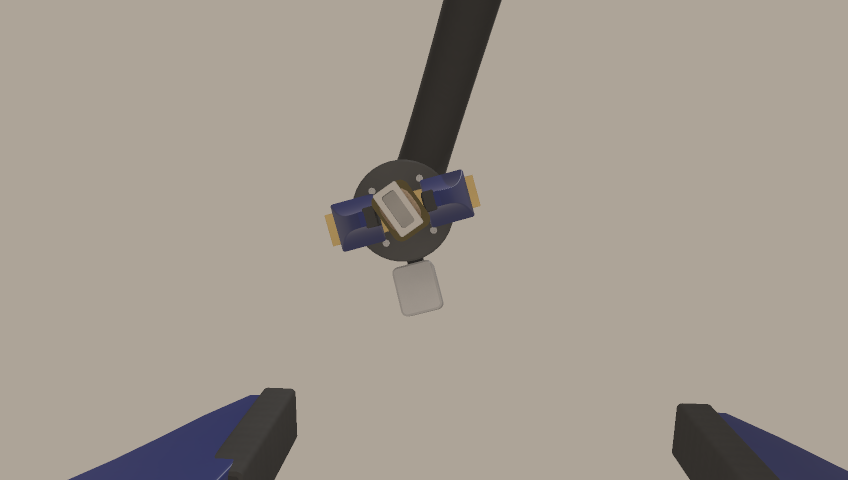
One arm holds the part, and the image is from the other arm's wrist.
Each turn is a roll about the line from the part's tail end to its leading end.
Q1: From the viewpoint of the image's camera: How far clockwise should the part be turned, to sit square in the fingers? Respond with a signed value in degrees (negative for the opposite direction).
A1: 19.9

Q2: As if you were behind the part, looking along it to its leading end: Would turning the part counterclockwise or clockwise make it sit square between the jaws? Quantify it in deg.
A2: Counterclockwise, 19.9 degrees
